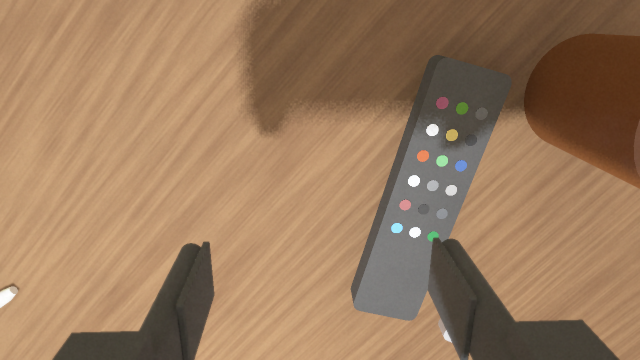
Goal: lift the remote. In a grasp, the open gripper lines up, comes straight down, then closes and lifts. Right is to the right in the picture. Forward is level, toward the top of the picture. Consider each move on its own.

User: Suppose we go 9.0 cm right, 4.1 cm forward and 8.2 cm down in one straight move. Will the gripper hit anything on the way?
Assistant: Yes

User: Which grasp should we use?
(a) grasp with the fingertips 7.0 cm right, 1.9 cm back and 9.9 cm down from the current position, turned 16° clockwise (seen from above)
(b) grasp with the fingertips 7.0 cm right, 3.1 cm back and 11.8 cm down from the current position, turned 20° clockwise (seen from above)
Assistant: (b)

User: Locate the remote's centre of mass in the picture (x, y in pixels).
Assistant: [422, 197]
